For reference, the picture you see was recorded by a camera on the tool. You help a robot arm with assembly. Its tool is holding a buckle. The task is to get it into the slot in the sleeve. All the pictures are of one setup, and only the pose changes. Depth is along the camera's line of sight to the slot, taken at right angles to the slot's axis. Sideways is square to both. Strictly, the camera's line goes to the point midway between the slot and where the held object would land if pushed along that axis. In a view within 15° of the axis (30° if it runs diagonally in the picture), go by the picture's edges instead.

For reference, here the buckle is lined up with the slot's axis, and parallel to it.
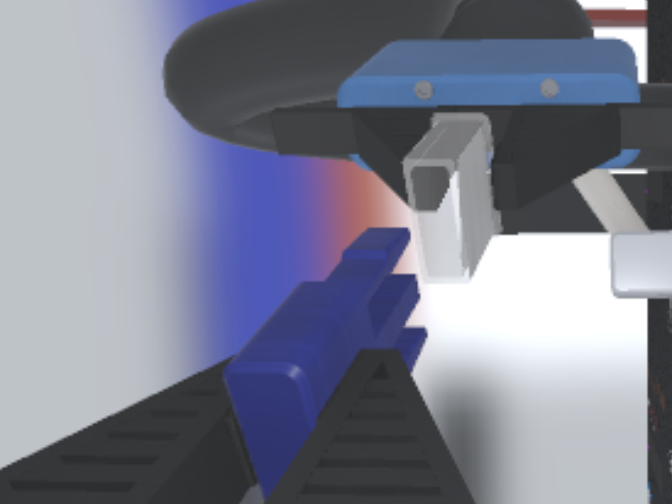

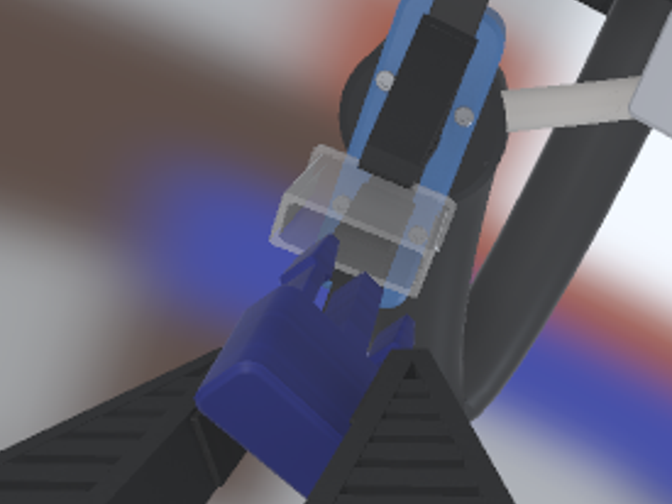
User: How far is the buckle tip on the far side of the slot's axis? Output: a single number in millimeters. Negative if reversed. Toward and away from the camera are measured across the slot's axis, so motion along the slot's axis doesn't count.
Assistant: +4
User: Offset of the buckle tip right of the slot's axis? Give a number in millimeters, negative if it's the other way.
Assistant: +4
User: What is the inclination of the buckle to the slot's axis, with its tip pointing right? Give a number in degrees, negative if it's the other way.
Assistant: -3
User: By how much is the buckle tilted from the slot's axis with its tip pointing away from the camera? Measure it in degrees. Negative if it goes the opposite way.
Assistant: 0
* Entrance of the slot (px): [352, 247]
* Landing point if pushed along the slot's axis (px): [366, 275]

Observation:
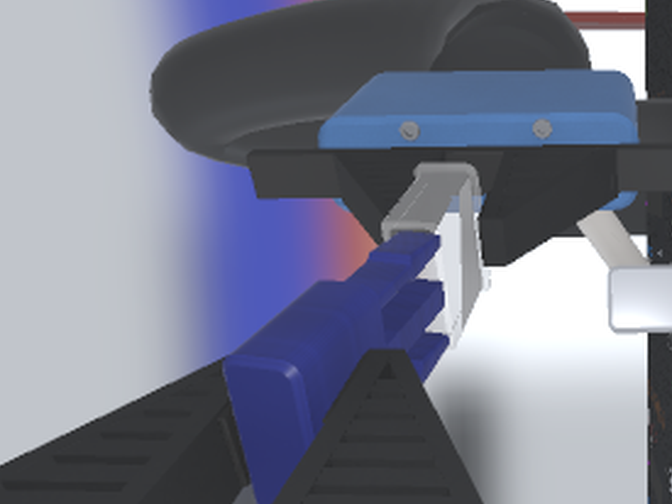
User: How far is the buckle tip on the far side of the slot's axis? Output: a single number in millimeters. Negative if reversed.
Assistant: -7
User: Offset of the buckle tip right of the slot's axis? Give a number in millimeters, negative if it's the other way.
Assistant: +1
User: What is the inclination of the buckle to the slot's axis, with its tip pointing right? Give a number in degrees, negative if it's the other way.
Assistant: +7
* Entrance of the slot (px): [419, 288]
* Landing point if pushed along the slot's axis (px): [439, 265]

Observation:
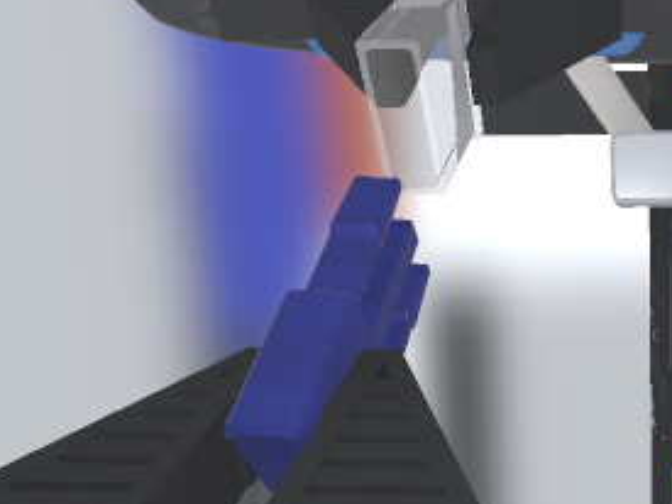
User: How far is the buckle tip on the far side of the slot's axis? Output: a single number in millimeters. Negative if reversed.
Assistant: +11
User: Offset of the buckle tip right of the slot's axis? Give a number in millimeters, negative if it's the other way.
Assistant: +8
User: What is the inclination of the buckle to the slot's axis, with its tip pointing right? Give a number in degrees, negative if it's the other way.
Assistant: -6
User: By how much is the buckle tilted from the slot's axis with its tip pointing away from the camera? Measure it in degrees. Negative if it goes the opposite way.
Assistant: -13
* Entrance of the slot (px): [402, 121]
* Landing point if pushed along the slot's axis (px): [414, 192]

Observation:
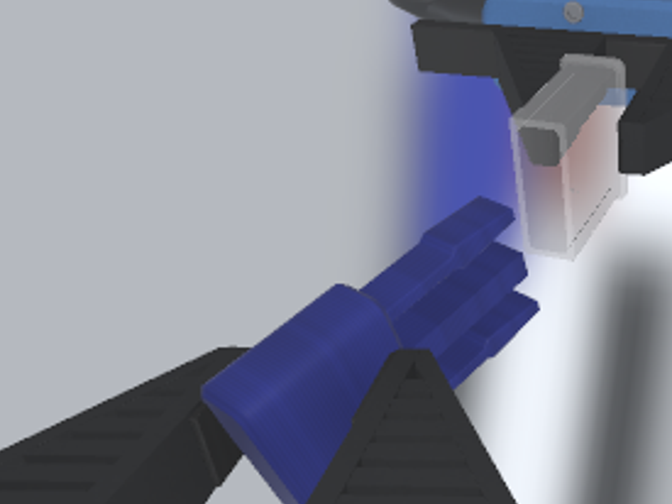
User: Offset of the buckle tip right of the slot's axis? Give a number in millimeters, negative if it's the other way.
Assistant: +2
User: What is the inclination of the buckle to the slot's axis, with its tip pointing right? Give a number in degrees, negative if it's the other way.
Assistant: +9
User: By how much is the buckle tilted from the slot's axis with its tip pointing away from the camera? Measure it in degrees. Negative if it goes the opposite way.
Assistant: -20
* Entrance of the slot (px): [543, 192]
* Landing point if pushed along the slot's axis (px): [554, 200]

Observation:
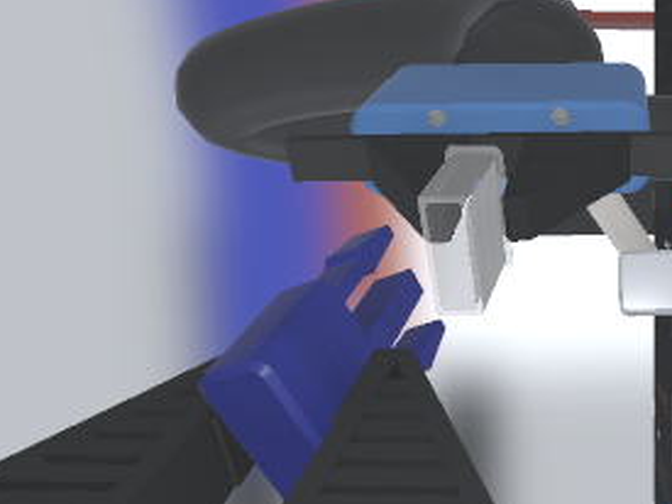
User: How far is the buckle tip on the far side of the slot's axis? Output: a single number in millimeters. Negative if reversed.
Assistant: -5
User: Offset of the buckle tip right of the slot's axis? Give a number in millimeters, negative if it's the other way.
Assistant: -6
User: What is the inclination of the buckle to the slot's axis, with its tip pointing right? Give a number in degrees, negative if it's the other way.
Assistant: 0
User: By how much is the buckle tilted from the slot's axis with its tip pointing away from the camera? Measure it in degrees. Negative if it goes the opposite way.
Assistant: 0
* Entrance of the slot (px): [451, 258]
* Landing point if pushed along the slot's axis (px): [438, 225]

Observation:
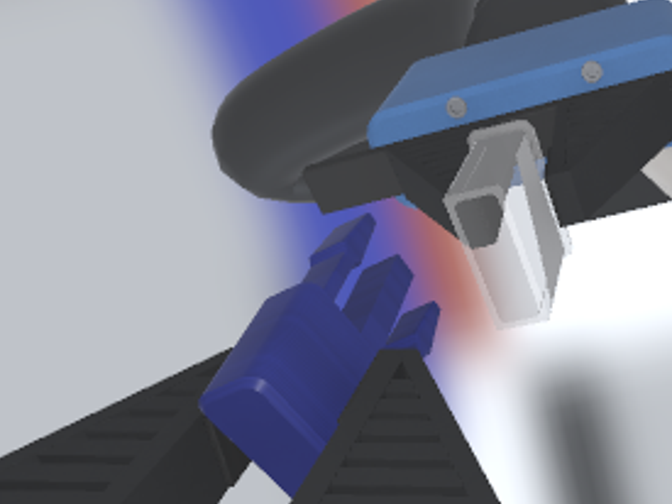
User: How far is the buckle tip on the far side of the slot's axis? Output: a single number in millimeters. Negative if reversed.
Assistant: +10
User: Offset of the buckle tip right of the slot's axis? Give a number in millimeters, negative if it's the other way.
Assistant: -16
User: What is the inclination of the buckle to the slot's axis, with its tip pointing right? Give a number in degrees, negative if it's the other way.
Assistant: -3
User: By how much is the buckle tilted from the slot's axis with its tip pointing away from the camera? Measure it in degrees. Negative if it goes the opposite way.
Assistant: -1
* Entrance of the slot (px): [498, 261]
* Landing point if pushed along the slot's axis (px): [391, 267]

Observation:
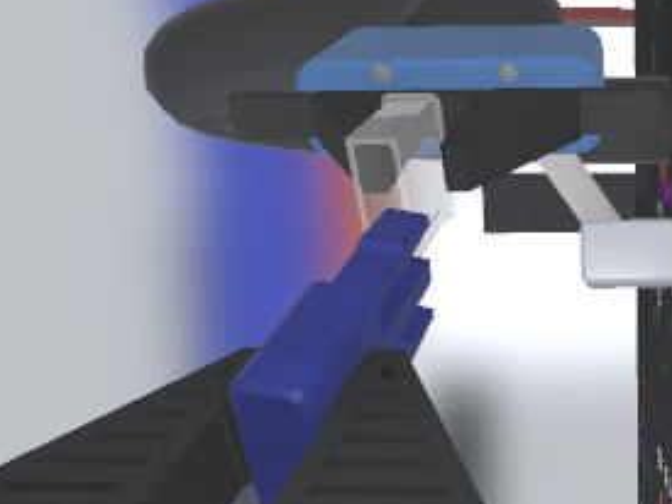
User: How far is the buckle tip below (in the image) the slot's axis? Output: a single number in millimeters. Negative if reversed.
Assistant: 0
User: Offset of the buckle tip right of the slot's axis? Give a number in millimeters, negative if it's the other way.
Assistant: +14
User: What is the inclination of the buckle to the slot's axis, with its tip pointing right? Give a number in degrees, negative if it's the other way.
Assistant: +4
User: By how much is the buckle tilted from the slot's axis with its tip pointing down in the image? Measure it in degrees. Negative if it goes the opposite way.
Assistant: -7
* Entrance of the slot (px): [383, 203]
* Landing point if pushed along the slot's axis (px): [450, 204]
